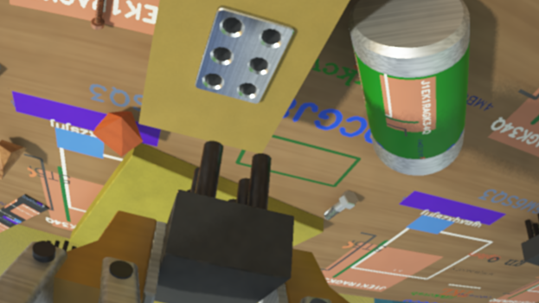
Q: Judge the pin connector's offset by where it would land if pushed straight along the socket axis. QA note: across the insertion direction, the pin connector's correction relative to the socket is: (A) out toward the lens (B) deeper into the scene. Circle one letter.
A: A
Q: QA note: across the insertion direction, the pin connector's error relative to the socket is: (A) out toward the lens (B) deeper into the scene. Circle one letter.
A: B
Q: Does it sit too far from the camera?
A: Yes.
